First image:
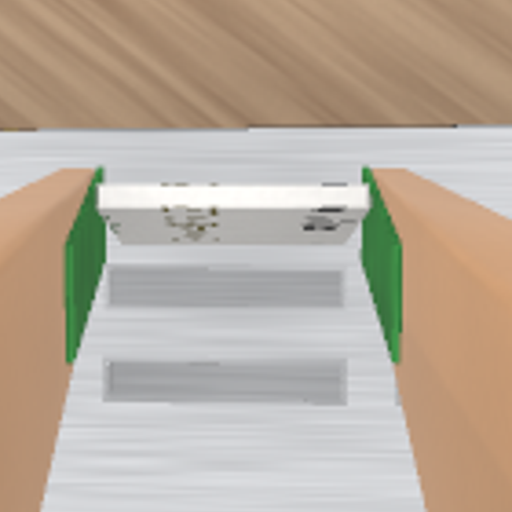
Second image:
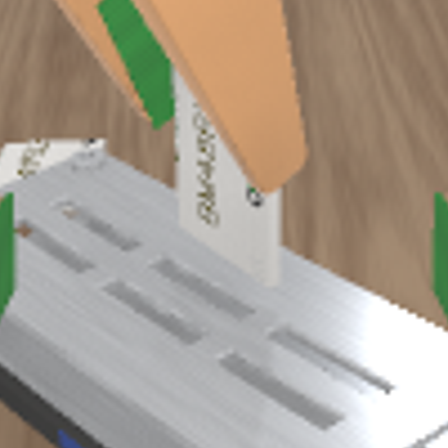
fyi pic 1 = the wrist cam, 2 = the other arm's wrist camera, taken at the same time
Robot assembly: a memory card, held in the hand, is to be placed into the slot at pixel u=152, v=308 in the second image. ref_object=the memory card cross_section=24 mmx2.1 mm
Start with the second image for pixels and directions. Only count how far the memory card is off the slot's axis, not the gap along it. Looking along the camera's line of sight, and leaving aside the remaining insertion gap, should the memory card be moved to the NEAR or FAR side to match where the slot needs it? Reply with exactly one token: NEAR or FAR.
NEAR
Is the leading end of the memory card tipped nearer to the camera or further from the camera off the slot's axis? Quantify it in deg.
Further, 6°
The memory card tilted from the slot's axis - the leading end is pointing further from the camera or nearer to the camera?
Further
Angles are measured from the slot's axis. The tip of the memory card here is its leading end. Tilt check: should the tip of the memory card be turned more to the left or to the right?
right
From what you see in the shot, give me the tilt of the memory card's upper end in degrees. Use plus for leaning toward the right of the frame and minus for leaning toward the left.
4°
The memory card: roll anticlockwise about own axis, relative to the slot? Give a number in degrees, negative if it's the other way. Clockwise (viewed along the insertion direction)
1
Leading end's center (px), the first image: (233, 235)
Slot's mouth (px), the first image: (223, 380)
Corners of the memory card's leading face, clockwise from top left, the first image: (122, 226), (343, 226), (344, 245), (122, 245)
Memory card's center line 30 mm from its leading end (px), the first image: (233, 199)
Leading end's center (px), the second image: (227, 255)
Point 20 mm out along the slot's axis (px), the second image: (137, 202)
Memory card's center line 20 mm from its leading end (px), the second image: (225, 153)
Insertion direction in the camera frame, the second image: [0.09, 0.91, 0.40]
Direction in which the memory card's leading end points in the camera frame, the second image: [0.02, 0.87, 0.48]
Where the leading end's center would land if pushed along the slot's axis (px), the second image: (230, 276)
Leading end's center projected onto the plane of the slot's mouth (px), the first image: (237, 239)
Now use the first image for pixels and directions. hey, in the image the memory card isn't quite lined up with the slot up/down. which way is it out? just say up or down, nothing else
up
